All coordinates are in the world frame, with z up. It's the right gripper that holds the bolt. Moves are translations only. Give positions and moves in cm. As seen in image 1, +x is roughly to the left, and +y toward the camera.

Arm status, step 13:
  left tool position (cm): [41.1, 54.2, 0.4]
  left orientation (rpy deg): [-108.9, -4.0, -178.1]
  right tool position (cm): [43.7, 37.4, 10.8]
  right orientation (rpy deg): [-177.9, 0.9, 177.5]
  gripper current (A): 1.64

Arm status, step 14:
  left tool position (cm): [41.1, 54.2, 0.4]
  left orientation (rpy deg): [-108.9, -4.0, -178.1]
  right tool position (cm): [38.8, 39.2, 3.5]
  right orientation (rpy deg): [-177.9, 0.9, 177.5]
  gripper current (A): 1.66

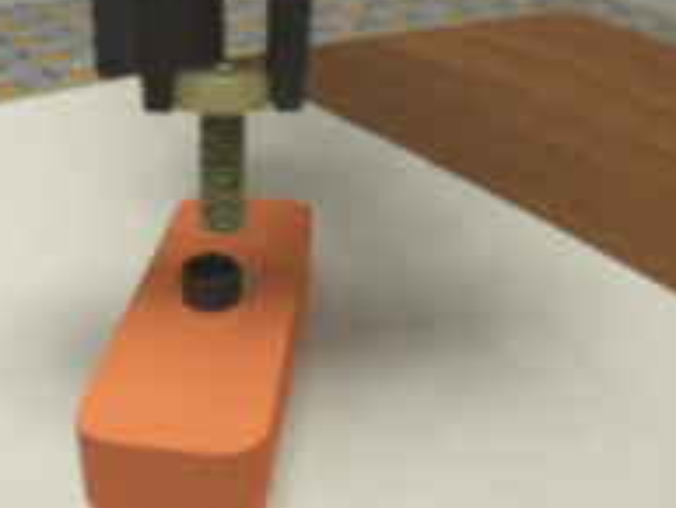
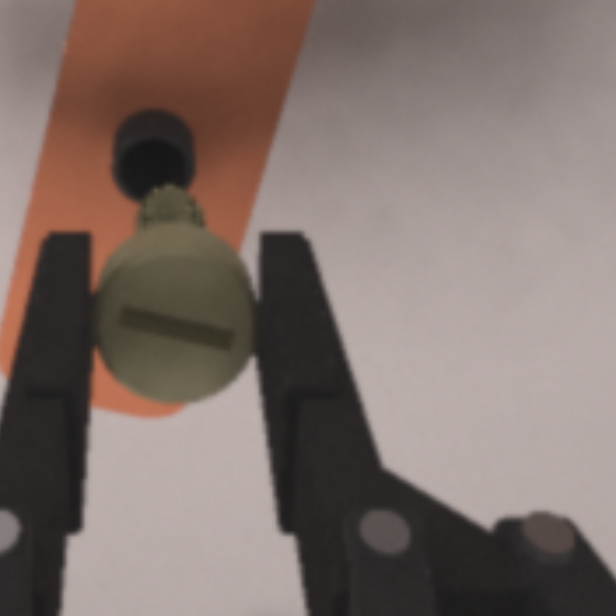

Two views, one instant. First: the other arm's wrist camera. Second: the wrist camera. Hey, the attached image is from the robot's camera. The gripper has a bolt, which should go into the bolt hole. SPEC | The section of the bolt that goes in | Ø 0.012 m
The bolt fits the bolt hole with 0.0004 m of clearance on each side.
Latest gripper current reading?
1.66 A

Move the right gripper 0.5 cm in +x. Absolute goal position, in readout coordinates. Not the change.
[39.3, 39.2, 3.5]
